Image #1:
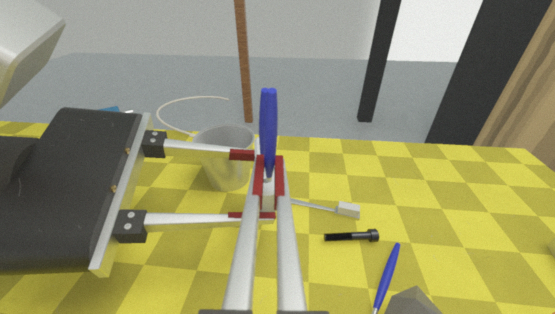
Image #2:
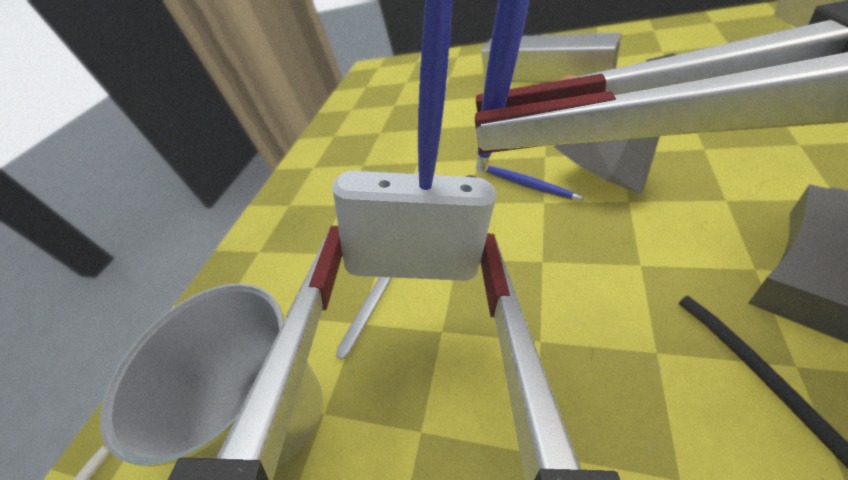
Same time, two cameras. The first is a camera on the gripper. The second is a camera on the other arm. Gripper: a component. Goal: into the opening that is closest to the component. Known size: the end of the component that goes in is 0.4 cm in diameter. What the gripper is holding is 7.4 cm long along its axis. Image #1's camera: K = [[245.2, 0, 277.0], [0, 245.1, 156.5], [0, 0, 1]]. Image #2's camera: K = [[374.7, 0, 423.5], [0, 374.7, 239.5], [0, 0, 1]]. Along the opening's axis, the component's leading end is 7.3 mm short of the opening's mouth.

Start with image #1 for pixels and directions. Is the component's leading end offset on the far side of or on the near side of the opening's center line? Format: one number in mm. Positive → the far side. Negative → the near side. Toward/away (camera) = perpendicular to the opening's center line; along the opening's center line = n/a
-4.1

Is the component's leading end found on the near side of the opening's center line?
Yes

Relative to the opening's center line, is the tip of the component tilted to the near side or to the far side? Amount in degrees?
0°
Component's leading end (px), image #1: (268, 180)
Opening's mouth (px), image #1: (265, 180)
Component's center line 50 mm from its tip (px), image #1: (270, 128)
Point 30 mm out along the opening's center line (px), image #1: (266, 154)
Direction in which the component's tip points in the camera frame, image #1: [-0.05, 0.63, 0.78]
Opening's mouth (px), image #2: (466, 188)
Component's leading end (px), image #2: (481, 168)
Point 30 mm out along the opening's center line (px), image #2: (480, 106)
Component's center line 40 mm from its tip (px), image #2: (505, 41)
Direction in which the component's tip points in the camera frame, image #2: [-0.05, 0.70, 0.72]
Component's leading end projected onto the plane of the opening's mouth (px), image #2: (478, 185)
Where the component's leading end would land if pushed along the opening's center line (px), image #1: (268, 185)

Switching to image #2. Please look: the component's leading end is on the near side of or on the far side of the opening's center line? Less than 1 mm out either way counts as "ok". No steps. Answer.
Far side
